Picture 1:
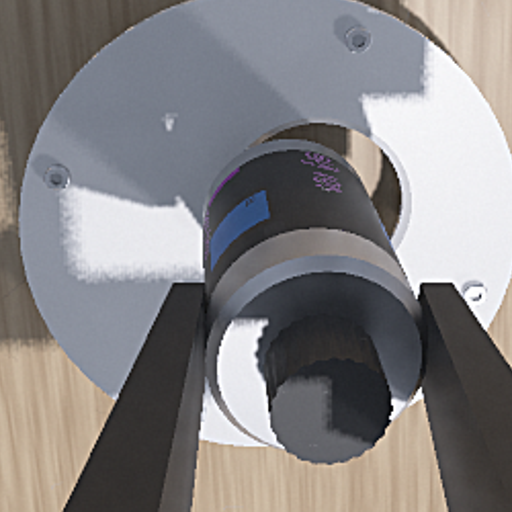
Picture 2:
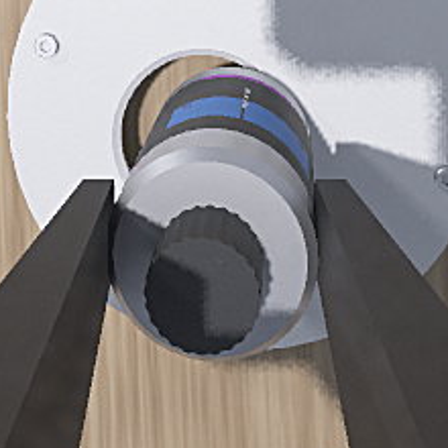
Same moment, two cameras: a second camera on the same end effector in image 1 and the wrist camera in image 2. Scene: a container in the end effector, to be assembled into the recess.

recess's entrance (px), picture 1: (317, 207)
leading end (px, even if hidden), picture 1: (285, 213)
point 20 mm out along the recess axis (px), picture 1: (324, 247)
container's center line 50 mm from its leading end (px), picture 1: (314, 339)
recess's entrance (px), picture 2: (201, 138)
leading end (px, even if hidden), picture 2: (232, 143)
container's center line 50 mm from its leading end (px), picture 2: (213, 240)
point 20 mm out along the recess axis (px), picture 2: (197, 170)
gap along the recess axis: 3.1 mm
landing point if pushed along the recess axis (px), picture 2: (232, 138)
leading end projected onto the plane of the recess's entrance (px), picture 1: (285, 207)
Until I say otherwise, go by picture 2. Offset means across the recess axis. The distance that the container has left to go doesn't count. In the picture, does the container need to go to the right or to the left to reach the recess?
It needs to go to the left.
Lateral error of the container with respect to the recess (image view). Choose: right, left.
Right
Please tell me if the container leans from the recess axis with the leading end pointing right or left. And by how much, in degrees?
right, 4°
